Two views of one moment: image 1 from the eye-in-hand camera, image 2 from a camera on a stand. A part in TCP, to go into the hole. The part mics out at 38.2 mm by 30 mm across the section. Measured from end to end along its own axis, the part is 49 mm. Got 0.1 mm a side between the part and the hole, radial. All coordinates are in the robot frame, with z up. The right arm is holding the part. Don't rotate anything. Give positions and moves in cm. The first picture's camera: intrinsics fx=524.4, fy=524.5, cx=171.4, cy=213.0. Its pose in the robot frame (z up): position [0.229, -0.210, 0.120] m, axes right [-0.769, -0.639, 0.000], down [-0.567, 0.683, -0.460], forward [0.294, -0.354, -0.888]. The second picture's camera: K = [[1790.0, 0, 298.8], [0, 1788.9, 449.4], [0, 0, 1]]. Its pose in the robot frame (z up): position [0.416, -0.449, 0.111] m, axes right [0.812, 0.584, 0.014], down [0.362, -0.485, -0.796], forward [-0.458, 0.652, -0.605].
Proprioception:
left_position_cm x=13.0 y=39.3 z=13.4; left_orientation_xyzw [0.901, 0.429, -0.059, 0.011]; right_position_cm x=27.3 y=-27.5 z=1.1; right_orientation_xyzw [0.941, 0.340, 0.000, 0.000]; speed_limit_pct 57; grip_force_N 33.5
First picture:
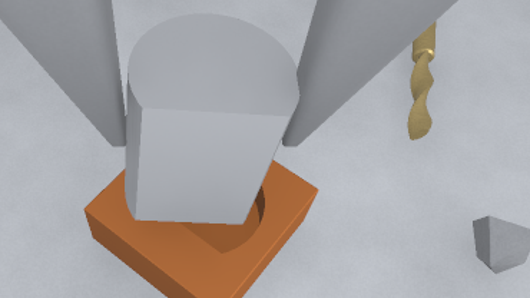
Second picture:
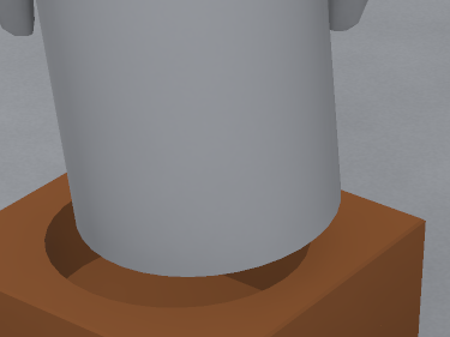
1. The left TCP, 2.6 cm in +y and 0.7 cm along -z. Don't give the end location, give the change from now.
x=0.0 y=2.6 z=-0.7
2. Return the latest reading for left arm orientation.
[0.901, 0.429, -0.059, 0.011]
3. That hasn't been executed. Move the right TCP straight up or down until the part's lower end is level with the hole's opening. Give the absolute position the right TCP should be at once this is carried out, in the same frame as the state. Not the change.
x=27.3 y=-27.5 z=0.6
